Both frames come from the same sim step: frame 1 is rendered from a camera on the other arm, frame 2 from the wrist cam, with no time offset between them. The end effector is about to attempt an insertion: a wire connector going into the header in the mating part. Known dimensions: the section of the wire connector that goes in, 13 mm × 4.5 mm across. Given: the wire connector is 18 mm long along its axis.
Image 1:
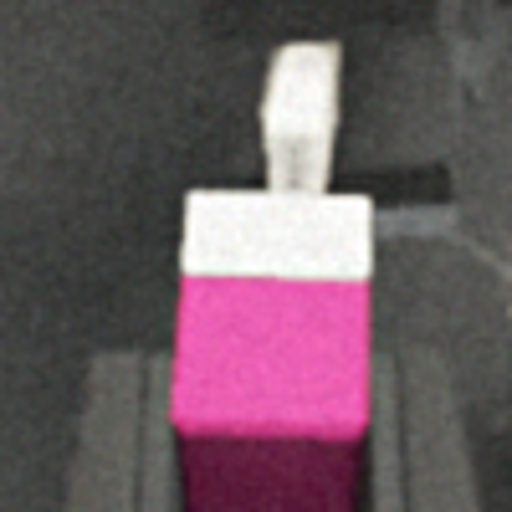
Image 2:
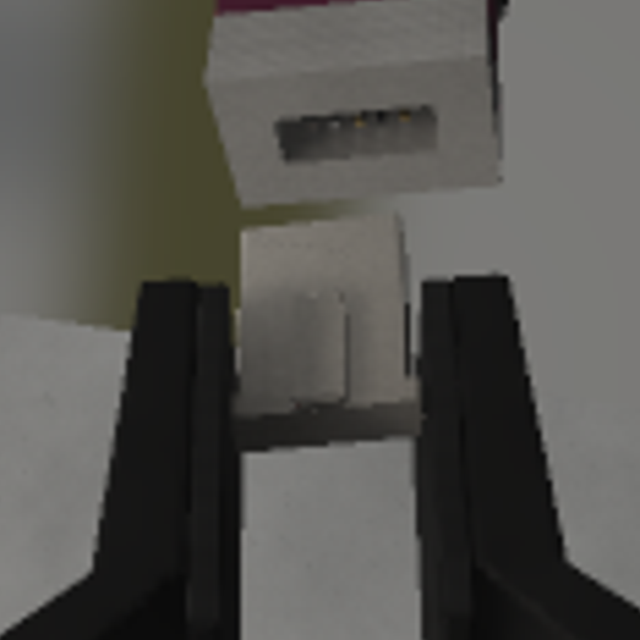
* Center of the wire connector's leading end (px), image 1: (294, 184)
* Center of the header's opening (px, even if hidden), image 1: (279, 287)
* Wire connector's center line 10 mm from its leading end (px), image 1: (304, 114)
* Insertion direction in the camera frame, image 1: [-0.04, 0.83, -0.56]
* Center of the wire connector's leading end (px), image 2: (323, 236)
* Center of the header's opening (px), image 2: (357, 135)
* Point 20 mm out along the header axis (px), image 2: (348, 316)
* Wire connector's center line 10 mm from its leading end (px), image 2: (325, 336)
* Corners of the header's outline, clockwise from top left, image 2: (272, 119), (434, 104), (441, 150), (284, 164)
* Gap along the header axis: 10.4 mm
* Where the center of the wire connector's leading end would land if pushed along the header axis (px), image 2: (329, 146)
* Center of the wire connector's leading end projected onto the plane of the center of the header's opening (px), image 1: (290, 268)

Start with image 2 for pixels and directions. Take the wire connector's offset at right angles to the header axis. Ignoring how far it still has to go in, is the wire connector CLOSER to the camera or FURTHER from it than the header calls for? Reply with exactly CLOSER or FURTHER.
FURTHER

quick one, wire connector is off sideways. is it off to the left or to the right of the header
to the left

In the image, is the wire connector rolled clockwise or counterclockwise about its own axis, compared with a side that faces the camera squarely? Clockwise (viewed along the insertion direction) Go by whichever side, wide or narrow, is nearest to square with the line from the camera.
Counterclockwise

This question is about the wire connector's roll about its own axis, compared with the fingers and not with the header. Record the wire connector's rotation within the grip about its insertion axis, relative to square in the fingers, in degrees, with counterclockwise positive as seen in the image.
+8°

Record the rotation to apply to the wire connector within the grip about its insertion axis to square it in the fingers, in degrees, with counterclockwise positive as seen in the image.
-8°

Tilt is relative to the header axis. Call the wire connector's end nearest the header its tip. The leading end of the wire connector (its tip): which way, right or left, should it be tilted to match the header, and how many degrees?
Right, 4°

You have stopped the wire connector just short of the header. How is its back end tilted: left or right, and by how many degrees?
Right, 4°
